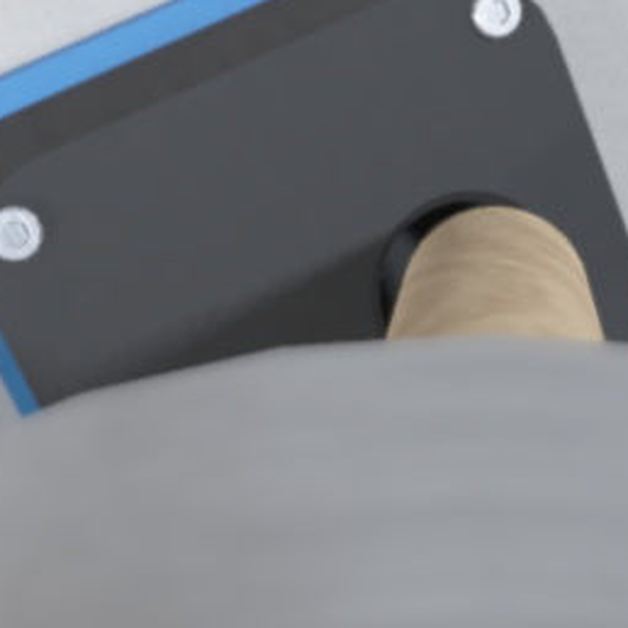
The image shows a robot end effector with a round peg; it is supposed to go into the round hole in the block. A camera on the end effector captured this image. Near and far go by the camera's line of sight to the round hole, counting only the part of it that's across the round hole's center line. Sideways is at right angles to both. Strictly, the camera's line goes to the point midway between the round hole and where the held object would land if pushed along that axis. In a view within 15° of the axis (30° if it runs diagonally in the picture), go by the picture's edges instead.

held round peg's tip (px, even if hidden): [495, 295]
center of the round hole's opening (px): [467, 290]
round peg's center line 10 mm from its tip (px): [495, 316]
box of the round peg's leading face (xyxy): [423, 224, 567, 365]
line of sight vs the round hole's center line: 22.0°
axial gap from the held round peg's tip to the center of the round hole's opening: 11 mm
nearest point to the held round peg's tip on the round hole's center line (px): [504, 310]
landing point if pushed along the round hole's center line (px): [459, 276]
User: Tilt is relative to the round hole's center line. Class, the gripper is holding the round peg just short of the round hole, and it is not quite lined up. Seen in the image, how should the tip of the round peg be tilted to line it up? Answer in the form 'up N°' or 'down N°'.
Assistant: down 9.9°
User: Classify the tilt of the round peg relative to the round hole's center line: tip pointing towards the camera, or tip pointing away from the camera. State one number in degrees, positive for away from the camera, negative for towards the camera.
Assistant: +17.9
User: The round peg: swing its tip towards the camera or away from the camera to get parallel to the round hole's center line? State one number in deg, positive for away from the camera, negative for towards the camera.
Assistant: -17.9
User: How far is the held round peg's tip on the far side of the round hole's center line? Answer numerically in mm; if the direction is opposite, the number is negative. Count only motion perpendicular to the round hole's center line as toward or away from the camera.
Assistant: -2
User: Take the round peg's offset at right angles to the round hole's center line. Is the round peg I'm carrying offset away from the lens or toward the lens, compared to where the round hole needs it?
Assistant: It's offset toward the lens.
